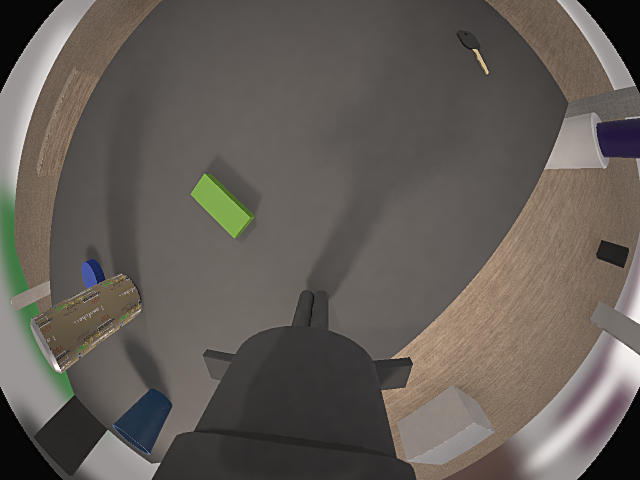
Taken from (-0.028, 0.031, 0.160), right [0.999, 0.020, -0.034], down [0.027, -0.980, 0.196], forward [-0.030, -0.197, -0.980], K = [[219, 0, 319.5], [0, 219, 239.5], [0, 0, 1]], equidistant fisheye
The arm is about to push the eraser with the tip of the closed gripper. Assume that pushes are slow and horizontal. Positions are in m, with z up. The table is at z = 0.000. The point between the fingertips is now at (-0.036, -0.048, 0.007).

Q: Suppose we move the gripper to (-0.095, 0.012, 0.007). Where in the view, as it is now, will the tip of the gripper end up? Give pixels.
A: (237, 222)

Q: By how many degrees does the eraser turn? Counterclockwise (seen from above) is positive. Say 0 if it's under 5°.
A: 0

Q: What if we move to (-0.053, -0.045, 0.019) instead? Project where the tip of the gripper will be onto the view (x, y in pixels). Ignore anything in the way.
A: (290, 304)
